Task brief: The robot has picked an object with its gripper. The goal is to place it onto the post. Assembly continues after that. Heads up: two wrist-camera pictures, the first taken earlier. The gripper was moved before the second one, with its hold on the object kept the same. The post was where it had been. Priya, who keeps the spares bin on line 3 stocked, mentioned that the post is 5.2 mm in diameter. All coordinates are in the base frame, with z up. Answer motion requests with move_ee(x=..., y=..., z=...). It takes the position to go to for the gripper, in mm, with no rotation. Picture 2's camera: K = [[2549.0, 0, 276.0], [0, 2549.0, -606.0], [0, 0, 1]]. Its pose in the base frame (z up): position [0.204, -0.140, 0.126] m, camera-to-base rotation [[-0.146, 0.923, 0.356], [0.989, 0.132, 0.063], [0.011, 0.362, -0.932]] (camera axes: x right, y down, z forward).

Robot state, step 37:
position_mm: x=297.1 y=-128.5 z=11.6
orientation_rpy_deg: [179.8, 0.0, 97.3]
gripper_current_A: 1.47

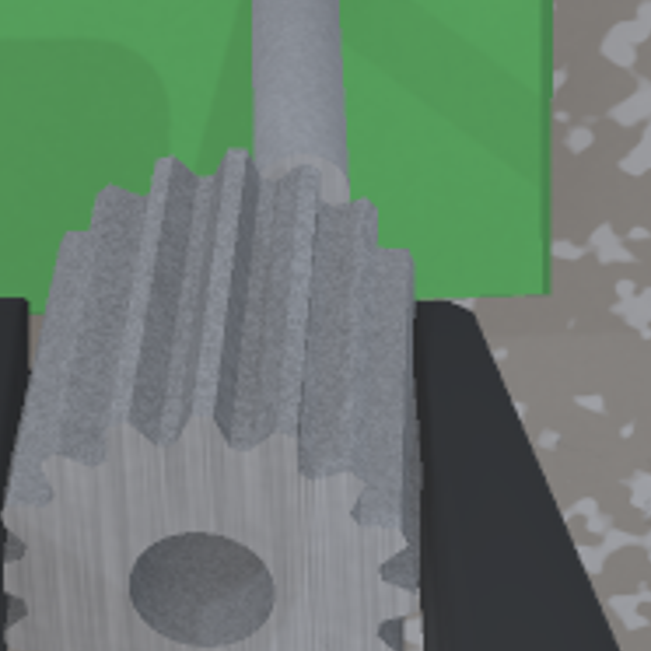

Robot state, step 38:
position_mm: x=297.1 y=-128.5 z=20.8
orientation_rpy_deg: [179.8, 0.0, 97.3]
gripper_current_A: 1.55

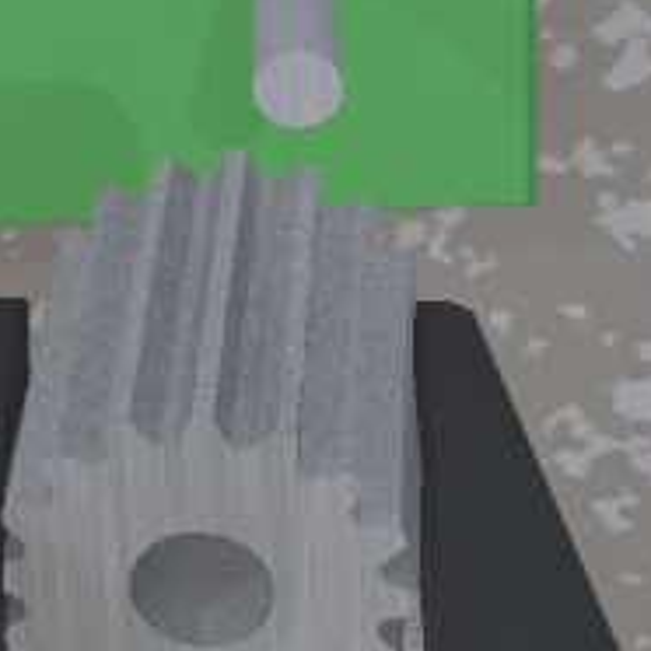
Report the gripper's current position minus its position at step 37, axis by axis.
x=0.0 y=0.0 z=9.2

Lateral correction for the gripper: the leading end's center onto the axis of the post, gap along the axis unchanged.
move_ee(x=293.4, y=-125.5, z=20.8)
